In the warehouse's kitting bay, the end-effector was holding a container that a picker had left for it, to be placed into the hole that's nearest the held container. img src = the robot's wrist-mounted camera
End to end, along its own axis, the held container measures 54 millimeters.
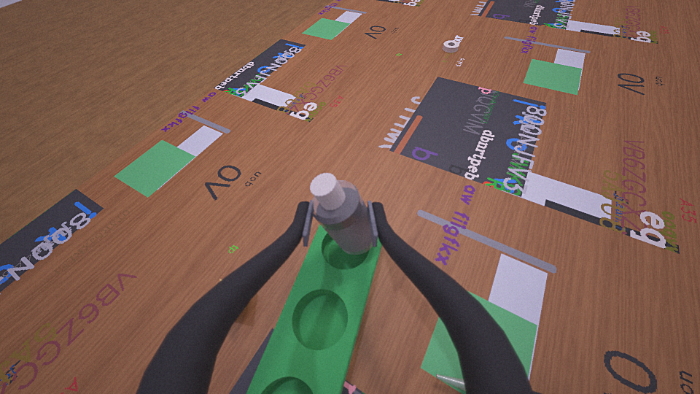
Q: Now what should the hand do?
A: Swing the container's top 14° to the right, pivoting on its lower end. Shift the container 8.4 mm to the left and 2.8 mm nearer to the camera. Then guide it straight in.
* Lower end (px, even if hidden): [358, 236]
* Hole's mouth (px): [345, 245]
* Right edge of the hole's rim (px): [369, 242]
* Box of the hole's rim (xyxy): [321, 224, 369, 269]
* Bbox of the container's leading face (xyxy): [342, 221, 375, 252]
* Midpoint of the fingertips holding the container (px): [340, 205]
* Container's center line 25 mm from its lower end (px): [344, 216]
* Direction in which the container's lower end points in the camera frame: [0.31, 0.53, 0.79]
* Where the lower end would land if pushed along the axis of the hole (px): [358, 239]
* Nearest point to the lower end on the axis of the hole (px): [344, 242]
